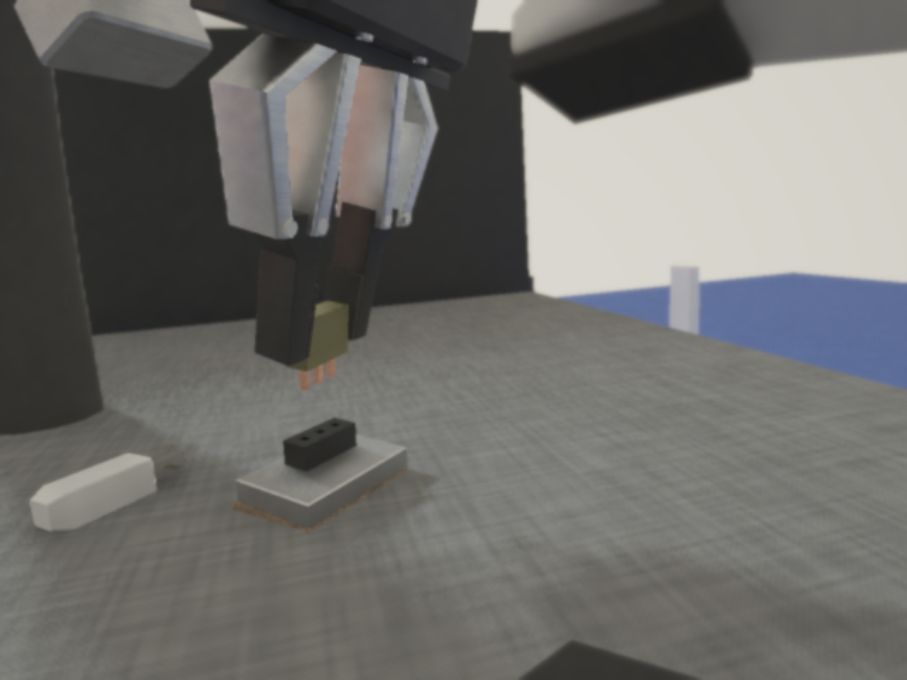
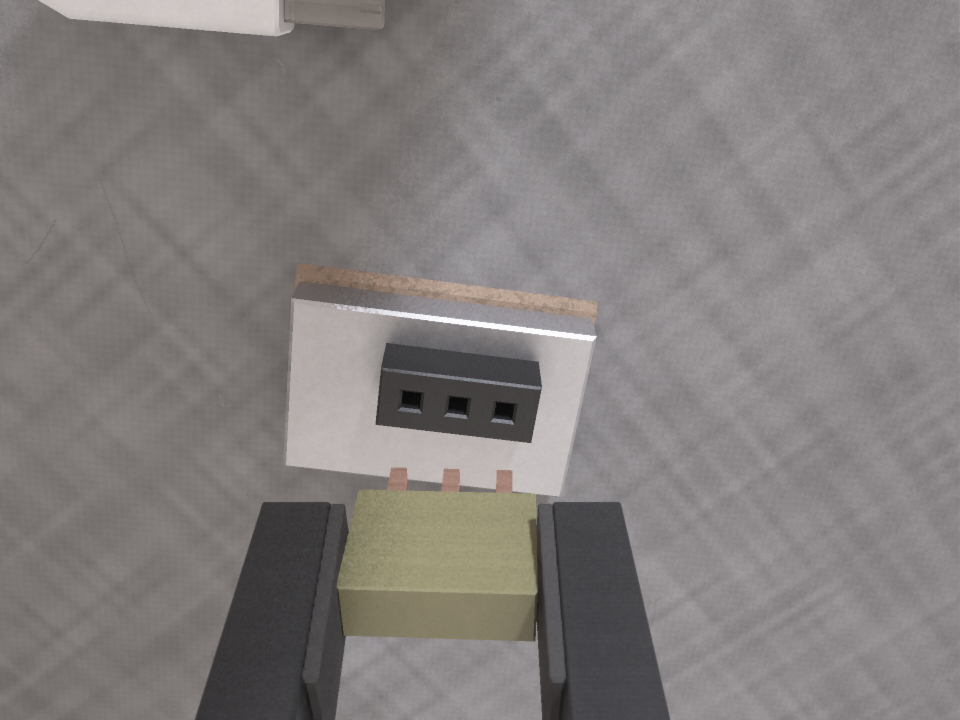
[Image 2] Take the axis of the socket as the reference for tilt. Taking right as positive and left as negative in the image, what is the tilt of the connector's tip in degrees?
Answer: 2.0°
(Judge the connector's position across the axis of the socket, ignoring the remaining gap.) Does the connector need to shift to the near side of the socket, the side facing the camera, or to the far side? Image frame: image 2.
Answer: near
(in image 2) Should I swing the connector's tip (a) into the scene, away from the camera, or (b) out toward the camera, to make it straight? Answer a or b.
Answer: a
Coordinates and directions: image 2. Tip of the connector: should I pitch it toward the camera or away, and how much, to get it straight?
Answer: Away, 5.5°
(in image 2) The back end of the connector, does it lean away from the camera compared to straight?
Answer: Yes
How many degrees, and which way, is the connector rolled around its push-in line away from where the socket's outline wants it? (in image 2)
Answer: 7.9° counterclockwise.
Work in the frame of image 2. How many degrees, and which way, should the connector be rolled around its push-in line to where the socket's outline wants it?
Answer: 7.9° clockwise.
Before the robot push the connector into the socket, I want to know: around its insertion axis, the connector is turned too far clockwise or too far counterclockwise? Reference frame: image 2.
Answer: Too far counterclockwise
